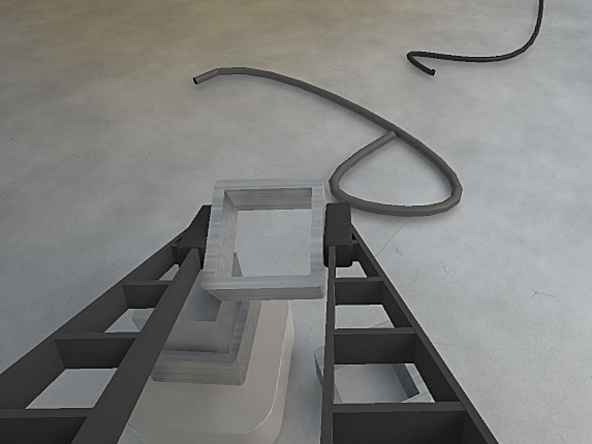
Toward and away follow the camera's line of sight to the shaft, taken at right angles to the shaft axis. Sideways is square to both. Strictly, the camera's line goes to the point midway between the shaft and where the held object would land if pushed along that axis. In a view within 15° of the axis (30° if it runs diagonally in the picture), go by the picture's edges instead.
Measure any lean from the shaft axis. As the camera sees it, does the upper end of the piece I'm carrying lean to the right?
No
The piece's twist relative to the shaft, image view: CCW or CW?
CCW
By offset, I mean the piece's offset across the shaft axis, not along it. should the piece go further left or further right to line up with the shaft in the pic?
further left
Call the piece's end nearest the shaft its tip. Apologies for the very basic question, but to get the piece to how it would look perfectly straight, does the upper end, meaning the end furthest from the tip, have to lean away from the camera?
Yes
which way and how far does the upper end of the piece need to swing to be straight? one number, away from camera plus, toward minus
+20°
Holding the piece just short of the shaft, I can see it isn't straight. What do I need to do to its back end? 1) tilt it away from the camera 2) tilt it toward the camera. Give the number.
1
